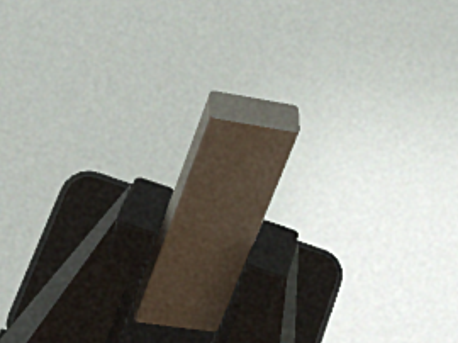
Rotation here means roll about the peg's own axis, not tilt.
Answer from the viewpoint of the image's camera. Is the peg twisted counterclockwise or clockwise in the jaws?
counterclockwise
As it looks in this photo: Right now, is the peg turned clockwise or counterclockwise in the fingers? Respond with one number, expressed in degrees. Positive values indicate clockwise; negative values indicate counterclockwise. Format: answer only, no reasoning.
-15
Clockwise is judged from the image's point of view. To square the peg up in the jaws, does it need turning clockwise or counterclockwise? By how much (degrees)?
15° clockwise
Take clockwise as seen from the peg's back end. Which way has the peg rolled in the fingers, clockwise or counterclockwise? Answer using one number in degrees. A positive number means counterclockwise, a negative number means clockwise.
-15
